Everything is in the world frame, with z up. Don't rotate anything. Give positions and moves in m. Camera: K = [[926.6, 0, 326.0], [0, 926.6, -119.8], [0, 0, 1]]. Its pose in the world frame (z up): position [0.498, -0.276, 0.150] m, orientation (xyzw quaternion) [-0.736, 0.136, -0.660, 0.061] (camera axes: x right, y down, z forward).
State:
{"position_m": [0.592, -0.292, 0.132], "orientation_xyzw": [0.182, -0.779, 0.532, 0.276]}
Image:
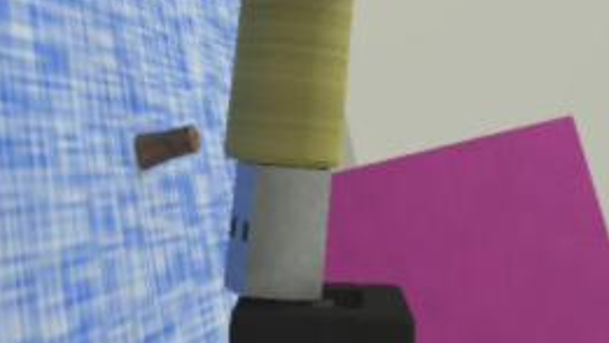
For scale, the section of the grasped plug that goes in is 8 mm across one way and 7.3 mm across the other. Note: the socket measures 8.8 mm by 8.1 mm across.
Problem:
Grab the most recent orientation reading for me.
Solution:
[0.182, -0.779, 0.532, 0.276]
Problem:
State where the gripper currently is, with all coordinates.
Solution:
[0.592, -0.292, 0.132]
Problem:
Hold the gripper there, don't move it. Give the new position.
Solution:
[0.592, -0.292, 0.132]
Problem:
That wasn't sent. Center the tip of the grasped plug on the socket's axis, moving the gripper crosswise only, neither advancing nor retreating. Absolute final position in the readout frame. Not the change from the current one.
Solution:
[0.594, -0.294, 0.137]
